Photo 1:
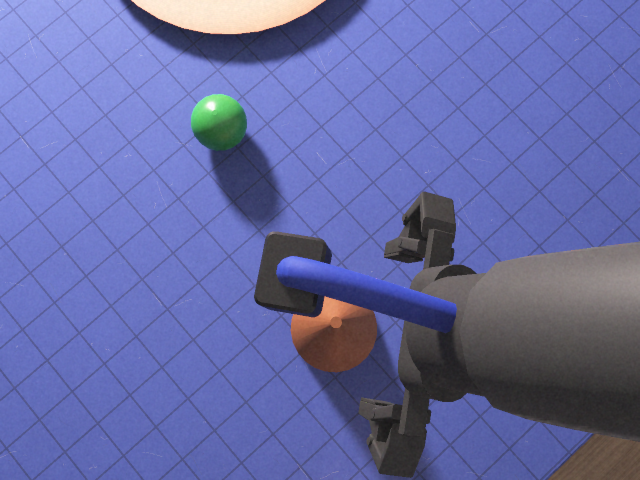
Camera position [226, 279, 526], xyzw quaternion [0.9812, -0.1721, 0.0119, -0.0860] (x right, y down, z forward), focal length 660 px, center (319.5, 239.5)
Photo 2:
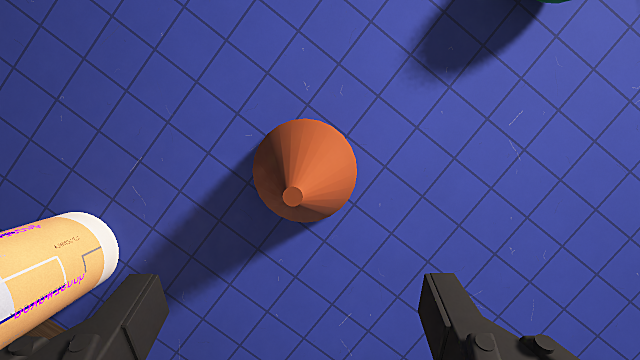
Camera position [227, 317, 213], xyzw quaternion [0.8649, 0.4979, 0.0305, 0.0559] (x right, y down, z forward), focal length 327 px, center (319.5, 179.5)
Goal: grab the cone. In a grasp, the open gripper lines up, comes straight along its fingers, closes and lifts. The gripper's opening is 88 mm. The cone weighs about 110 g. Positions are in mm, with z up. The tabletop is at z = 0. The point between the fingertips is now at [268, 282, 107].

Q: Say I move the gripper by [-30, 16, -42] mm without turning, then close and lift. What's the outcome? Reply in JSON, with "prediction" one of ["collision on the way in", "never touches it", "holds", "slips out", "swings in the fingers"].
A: {"prediction": "holds"}
